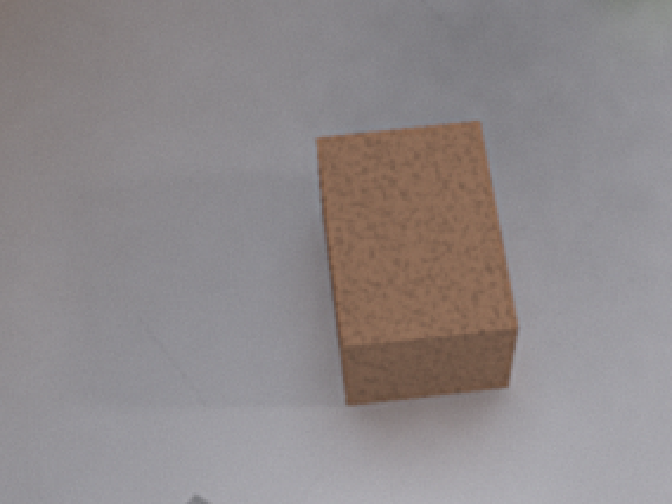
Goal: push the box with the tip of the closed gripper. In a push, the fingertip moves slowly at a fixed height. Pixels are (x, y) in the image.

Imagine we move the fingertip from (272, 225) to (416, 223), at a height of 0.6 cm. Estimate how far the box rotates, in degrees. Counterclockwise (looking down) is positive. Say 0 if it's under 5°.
-37
